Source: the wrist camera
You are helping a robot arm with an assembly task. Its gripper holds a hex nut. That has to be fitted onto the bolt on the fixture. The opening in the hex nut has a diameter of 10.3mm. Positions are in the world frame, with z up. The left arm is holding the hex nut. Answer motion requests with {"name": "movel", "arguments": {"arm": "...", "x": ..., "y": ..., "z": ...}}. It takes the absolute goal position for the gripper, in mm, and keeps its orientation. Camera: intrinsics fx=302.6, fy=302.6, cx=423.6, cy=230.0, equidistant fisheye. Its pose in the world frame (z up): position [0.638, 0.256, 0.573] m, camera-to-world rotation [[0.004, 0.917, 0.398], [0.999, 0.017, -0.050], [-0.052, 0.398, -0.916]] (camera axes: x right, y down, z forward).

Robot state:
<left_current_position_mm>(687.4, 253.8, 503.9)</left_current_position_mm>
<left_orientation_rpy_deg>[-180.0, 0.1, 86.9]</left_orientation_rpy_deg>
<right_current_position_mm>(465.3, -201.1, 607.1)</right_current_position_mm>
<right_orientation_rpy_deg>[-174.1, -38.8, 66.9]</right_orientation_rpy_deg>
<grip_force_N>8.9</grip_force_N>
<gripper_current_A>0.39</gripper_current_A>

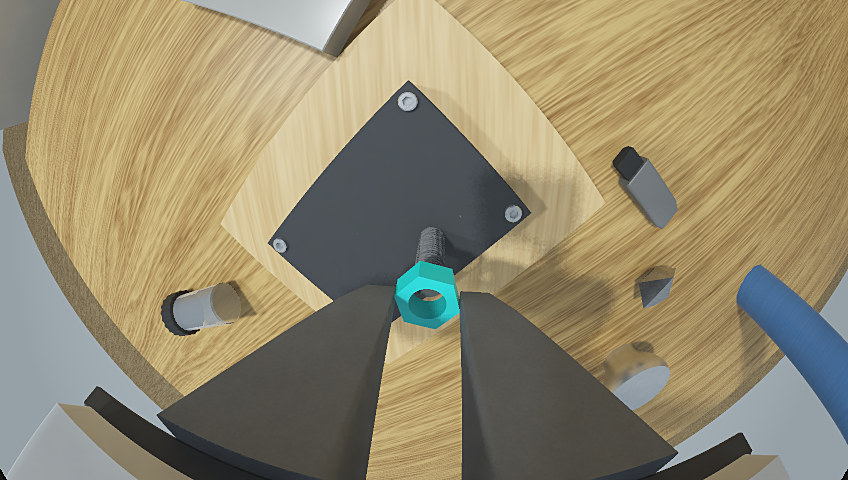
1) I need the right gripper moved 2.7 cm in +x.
{"name": "movel", "arguments": {"arm": "right", "x": 492.3, "y": -201.1, "z": 607.1}}
